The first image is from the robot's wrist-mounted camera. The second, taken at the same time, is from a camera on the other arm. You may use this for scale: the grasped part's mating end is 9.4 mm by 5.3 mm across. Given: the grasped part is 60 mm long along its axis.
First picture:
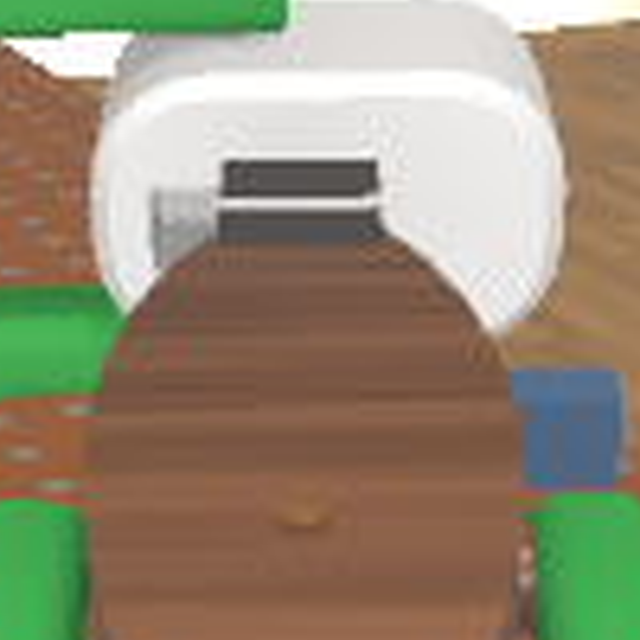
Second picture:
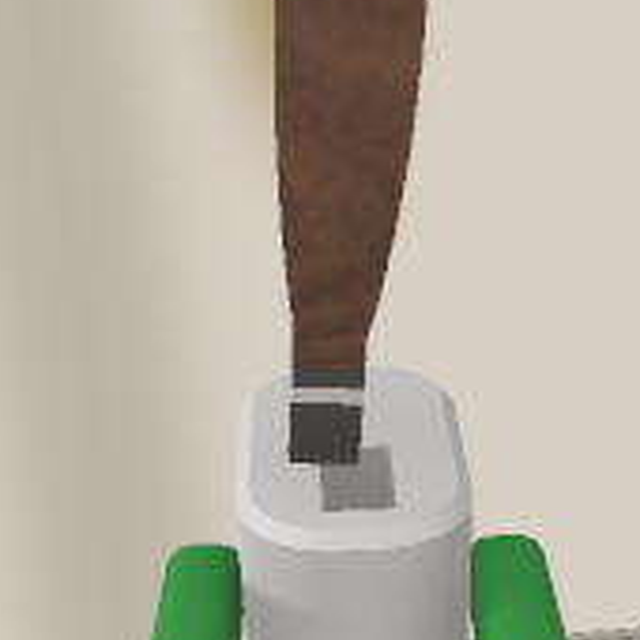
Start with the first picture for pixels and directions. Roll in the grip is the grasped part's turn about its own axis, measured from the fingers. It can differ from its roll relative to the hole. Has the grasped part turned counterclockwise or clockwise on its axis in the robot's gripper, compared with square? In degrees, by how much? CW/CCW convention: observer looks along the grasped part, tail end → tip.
0°
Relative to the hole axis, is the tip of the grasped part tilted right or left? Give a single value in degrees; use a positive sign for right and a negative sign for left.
0
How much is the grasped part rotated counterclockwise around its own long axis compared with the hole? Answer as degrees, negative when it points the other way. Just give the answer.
0
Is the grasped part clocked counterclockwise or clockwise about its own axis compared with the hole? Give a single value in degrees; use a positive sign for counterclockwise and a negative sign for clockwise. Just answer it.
0
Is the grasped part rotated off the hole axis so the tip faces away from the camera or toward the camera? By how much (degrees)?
Toward, 5°
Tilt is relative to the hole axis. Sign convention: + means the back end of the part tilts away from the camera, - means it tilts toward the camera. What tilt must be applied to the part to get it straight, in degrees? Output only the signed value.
-5
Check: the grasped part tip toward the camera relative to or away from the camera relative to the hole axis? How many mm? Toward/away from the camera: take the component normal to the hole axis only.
Toward, 2.6 mm
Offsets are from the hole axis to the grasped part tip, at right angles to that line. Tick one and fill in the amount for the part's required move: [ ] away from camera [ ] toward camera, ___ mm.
Away from camera, 2.6 mm
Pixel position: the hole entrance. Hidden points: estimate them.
(229, 229)
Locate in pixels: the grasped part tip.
(299, 198)
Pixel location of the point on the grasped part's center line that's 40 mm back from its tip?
(305, 583)
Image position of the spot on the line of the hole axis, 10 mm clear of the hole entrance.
(226, 297)
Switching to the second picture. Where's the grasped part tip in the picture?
(322, 436)
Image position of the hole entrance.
(356, 477)
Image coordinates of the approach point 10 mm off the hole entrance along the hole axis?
(353, 356)
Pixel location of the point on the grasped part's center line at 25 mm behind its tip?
(338, 107)
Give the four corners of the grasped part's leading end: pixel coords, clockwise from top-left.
(290, 409), (352, 411), (357, 465), (290, 463)
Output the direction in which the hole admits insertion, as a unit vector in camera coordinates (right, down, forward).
[0.03, 0.80, 0.60]
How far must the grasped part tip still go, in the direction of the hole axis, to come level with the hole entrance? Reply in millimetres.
1.3 mm
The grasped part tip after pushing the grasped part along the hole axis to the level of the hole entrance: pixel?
(323, 451)
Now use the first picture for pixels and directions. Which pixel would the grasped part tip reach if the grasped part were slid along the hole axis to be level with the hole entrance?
(299, 190)
